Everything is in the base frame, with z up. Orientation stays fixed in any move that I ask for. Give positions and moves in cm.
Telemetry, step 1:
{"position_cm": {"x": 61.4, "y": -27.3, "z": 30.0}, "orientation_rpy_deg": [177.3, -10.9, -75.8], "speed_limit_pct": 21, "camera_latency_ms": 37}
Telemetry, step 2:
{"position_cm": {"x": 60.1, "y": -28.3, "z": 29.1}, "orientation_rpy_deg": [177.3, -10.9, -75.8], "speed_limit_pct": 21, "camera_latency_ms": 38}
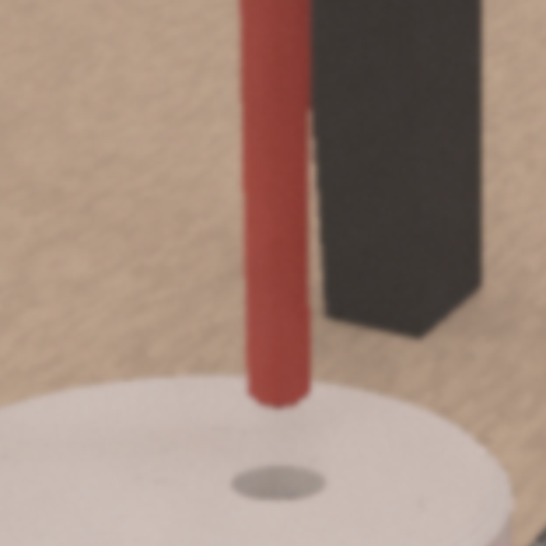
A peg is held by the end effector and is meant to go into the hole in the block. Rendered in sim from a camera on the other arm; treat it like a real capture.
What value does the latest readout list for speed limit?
21%

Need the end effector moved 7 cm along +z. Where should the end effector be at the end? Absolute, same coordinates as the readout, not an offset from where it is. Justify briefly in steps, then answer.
Now at {"x": 60.1, "y": -28.3, "z": 29.1}
Move by {"x": 0.0, "y": 0.0, "z": 7.0}
x: 60.1 + 0.0 = 60.1
y: -28.3 + 0.0 = -28.3
z: 29.1 + 7.0 = 36.1
Answer: {"x": 60.1, "y": -28.3, "z": 36.1}
